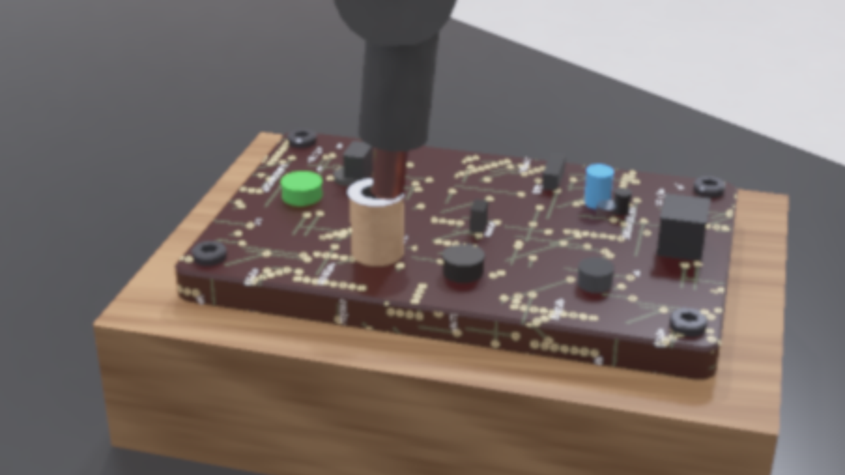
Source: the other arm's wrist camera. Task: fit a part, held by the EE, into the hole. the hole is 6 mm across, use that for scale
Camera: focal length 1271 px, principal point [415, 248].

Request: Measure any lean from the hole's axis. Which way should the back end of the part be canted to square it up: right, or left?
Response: It should be canted left.
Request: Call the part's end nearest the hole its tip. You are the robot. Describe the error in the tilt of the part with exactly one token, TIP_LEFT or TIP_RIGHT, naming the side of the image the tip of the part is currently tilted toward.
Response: TIP_LEFT
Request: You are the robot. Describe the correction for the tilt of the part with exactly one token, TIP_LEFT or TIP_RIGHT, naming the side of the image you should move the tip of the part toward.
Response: TIP_RIGHT
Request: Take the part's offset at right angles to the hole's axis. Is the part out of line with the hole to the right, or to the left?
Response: right
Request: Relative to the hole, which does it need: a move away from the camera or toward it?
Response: away
